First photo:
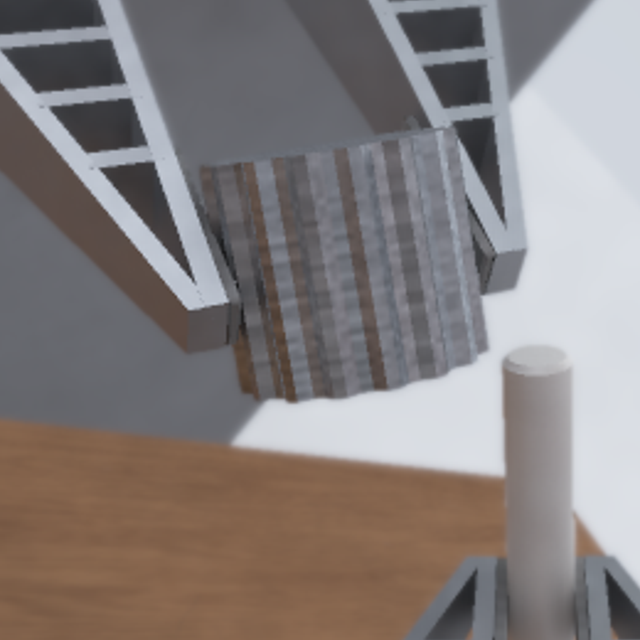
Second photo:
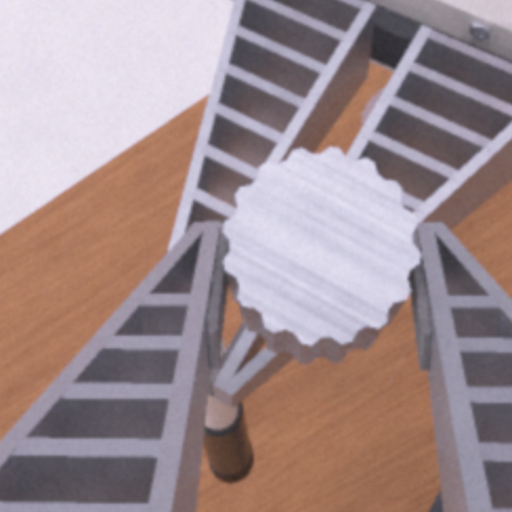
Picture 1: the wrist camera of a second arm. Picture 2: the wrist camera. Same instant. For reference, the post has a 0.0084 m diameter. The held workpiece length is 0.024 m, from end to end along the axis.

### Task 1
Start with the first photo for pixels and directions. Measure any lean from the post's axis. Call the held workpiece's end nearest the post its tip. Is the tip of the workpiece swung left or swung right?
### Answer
It's swung right.
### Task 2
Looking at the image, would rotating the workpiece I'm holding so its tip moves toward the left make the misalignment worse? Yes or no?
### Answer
No
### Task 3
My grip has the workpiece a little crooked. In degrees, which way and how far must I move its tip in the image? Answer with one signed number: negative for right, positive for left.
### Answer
7°
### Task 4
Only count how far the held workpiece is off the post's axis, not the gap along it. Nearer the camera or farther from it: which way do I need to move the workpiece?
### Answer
Farther from it.
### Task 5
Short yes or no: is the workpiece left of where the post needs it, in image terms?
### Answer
Yes
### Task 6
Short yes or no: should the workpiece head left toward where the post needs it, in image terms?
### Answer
No
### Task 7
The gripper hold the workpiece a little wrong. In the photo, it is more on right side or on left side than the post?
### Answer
Left side
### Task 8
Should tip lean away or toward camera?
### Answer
away
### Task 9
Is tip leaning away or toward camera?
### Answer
toward
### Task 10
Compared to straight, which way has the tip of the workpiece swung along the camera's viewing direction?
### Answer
Toward the camera
